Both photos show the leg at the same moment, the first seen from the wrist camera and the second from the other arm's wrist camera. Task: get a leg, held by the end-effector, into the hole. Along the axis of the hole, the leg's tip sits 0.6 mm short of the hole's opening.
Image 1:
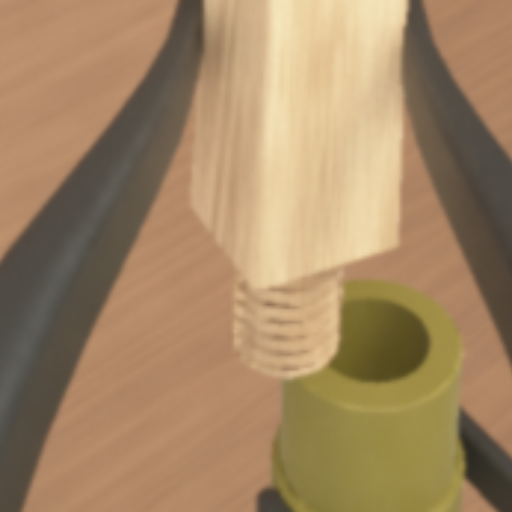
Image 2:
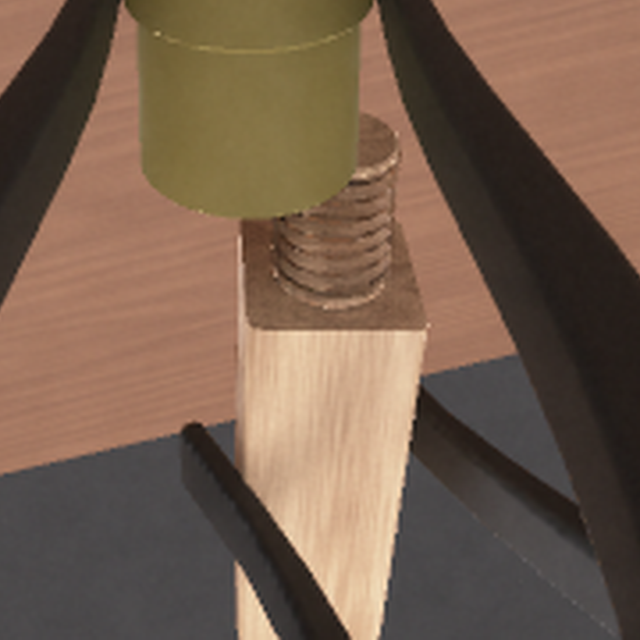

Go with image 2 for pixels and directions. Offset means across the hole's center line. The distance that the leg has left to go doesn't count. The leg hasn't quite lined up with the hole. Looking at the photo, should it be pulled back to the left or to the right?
It should be pulled back to the left.
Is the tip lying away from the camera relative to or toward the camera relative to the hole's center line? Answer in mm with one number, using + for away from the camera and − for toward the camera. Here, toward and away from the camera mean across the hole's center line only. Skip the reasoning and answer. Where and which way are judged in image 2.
6
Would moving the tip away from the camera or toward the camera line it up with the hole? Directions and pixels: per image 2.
Toward
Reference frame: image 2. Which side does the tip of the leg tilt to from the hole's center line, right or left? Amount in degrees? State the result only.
Right, 3°
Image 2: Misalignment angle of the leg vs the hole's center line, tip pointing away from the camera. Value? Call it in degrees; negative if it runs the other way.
-1
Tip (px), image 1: (285, 341)
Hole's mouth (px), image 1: (372, 338)
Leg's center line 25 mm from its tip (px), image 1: (293, 190)
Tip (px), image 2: (340, 136)
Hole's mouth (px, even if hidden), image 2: (248, 156)
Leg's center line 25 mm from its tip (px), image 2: (326, 302)
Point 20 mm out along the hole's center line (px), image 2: (248, 297)
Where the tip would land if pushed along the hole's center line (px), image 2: (340, 132)
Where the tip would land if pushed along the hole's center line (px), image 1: (285, 344)
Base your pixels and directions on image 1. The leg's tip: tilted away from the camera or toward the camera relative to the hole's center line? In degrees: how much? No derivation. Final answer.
Toward, 3°
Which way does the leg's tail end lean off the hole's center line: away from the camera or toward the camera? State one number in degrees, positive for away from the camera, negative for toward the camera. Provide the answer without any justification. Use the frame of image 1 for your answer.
3
